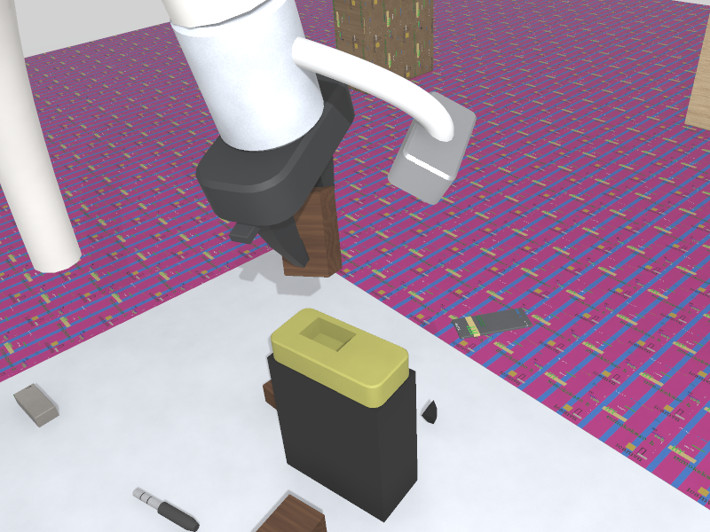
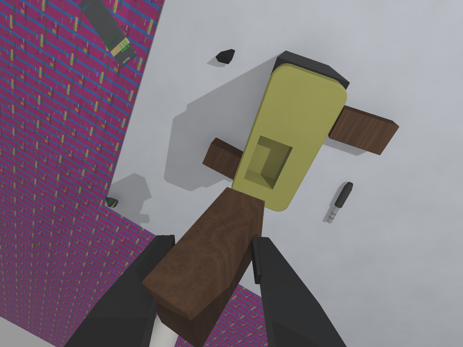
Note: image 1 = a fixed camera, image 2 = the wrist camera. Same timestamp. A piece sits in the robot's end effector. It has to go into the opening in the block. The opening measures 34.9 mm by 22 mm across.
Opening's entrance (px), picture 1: [327, 333]
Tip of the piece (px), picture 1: [313, 272]
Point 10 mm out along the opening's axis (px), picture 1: [326, 322]
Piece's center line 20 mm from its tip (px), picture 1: [310, 243]
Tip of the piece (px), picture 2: [245, 216]
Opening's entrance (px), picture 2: [266, 163]
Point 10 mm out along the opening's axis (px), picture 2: [265, 170]
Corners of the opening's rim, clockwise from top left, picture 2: [260, 135], [292, 147], [272, 189], [243, 178]
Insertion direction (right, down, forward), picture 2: [0.24, -0.47, 0.85]
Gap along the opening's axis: 48.0 mm
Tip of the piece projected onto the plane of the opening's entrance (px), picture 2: [258, 173]
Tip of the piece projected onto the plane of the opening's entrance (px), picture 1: [320, 327]

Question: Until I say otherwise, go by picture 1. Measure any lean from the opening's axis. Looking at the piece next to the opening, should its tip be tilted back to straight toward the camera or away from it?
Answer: Its tip should be tilted back away from the camera.

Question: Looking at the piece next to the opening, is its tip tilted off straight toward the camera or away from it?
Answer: Its tip is tilted off toward the camera.

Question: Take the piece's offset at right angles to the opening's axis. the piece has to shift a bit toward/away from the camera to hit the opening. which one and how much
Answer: toward, 8.3 mm

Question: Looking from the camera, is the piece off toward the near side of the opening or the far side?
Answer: Far side

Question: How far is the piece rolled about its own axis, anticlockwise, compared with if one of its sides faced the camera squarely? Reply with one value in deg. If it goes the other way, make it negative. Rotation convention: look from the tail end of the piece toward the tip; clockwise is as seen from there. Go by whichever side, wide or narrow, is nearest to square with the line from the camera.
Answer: -29.6

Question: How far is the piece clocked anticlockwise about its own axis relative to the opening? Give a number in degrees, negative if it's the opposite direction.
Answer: +14.1

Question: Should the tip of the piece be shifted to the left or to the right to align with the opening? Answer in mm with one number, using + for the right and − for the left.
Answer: +4.5

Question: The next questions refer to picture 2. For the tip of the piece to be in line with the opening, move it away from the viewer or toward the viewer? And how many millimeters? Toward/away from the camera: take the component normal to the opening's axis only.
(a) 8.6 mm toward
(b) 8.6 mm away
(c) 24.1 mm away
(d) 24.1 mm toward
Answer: a

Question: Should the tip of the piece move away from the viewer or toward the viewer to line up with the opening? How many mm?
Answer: Toward, 8.6 mm
